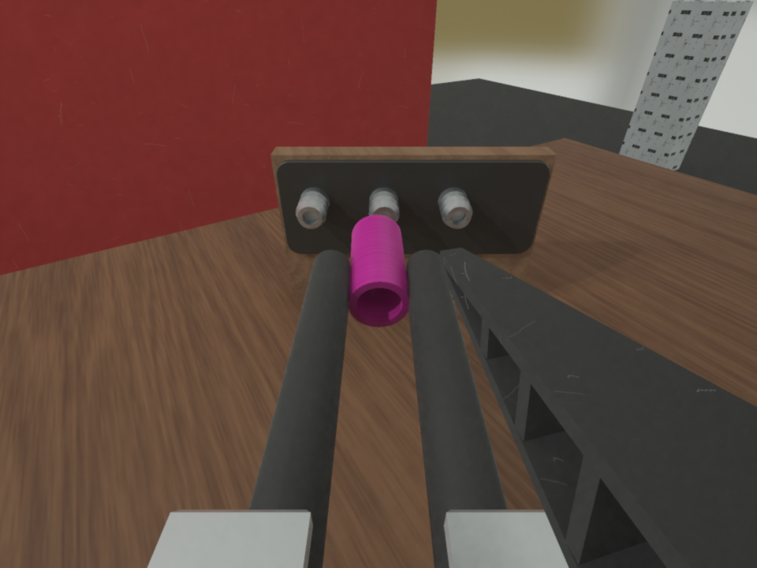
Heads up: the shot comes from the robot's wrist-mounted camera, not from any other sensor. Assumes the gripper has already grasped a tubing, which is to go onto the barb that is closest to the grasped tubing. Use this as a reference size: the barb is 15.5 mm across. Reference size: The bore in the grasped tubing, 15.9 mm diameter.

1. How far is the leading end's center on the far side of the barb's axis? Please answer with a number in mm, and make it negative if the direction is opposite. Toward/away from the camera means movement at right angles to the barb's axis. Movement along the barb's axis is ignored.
-6
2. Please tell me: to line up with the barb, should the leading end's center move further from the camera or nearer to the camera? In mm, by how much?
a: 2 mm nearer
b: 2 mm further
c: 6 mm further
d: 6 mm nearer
c
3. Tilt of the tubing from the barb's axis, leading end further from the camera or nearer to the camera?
nearer
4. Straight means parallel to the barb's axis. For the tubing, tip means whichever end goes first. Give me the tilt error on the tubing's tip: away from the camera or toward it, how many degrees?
Toward the camera, 3°
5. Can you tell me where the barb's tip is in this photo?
[384, 218]
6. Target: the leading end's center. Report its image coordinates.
[376, 236]
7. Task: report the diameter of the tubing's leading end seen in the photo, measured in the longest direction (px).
49 px
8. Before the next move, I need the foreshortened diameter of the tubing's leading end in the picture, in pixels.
42 px
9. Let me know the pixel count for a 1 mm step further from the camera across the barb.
1.8
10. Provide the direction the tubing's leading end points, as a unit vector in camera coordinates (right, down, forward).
[-0.03, -0.64, 0.77]
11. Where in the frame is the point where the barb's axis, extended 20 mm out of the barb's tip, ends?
[384, 238]
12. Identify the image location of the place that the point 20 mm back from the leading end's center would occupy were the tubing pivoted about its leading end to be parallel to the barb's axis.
[376, 261]
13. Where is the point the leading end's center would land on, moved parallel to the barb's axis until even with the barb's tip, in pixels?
[376, 206]
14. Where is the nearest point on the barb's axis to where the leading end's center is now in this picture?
[385, 248]
